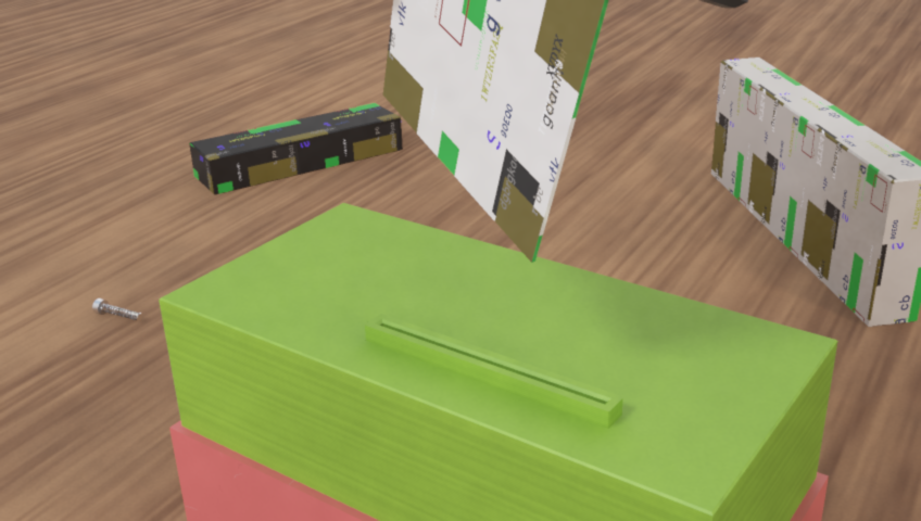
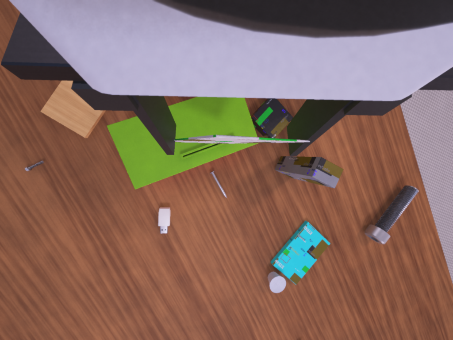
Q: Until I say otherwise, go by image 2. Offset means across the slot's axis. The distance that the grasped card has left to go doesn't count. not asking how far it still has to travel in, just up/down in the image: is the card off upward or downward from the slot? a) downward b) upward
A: b
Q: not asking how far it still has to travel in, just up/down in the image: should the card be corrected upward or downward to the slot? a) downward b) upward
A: a
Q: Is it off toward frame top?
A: Yes
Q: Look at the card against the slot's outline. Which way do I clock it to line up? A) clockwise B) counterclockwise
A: B
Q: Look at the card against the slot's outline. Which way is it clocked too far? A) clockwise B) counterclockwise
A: A
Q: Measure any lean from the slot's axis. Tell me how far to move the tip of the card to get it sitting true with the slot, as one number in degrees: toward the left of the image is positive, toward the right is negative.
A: -21°
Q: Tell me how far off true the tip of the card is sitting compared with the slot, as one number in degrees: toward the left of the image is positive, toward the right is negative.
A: 21°
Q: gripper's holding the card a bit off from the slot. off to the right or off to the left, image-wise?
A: to the left
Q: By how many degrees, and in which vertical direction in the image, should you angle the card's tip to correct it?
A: 2° down
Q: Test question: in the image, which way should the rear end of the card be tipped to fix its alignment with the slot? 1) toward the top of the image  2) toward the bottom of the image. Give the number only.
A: 1
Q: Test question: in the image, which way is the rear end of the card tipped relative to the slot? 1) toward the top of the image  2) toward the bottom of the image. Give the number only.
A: 2
